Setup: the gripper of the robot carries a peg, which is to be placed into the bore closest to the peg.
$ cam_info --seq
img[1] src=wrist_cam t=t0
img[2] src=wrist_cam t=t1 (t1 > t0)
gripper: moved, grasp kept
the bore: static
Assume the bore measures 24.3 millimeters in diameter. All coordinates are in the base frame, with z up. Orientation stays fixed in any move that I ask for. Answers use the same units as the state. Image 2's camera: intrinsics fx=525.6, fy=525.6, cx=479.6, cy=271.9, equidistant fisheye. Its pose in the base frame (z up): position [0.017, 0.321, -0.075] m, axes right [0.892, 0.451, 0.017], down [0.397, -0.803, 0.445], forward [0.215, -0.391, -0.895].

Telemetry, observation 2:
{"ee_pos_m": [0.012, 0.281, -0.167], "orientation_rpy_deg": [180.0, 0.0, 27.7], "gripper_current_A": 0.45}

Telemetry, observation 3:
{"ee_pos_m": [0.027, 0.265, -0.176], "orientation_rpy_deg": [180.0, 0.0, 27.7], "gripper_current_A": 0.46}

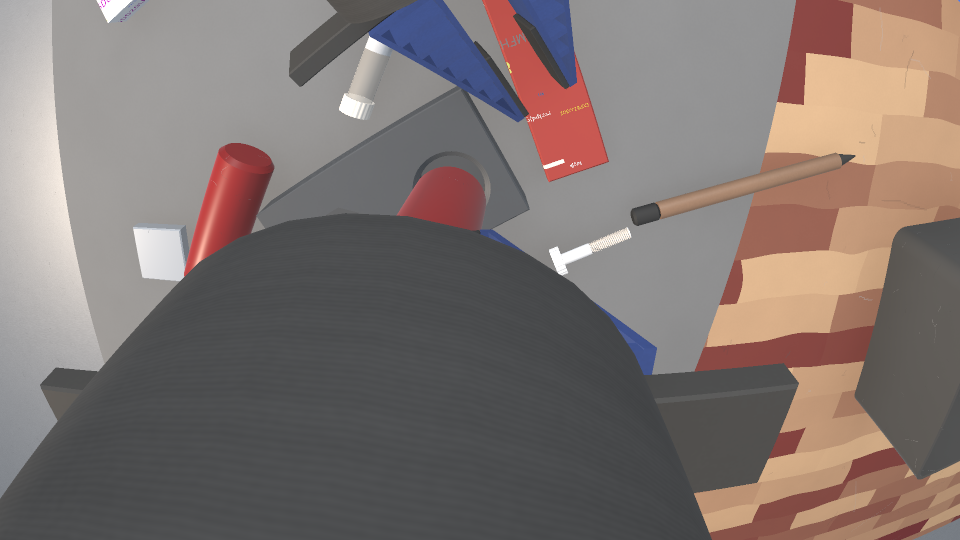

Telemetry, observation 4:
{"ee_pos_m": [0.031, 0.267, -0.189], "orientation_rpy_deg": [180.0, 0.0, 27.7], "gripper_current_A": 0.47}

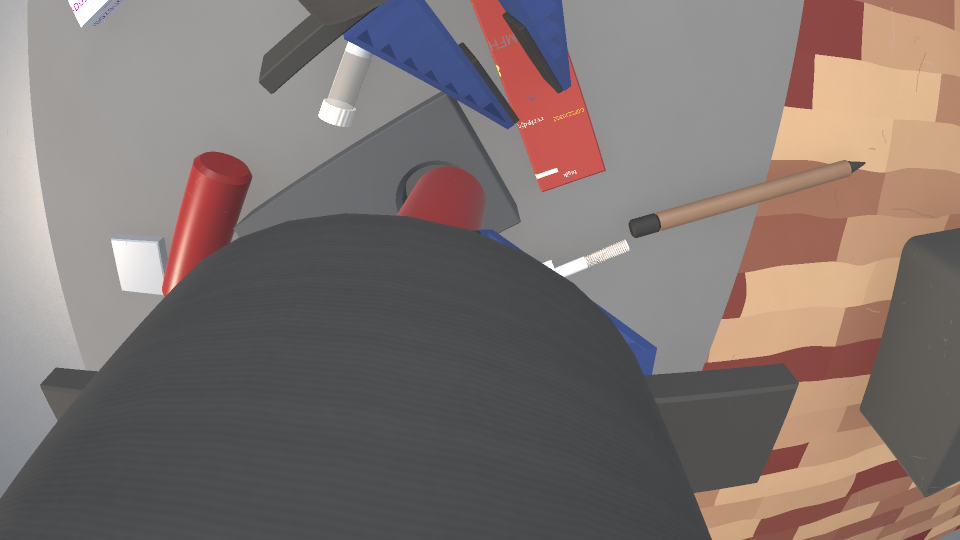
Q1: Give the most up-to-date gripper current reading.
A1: 0.47 A
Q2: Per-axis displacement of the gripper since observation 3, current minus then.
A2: [0.004, 0.002, -0.013]
